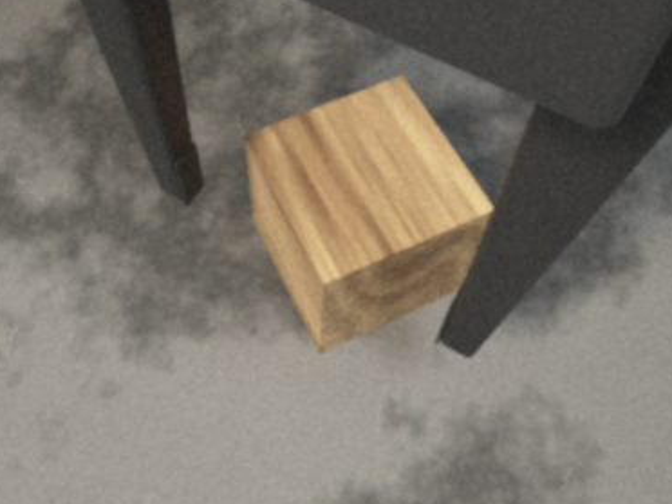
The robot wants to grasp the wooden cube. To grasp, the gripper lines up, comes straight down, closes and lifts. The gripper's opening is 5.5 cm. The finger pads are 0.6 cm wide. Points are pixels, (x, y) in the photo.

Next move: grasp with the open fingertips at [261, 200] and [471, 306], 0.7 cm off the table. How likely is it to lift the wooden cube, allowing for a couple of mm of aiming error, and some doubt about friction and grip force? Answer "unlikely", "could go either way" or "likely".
could go either way
